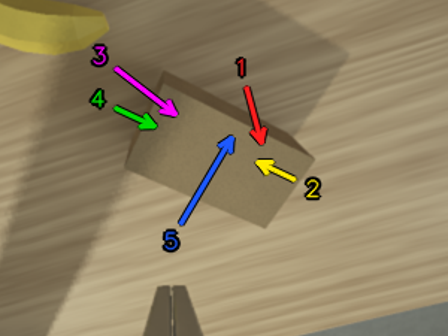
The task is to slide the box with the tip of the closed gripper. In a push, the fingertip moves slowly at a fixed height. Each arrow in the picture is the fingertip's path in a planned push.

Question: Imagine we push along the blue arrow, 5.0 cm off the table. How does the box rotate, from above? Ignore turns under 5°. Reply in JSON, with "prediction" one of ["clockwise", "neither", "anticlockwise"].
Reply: {"prediction": "neither"}
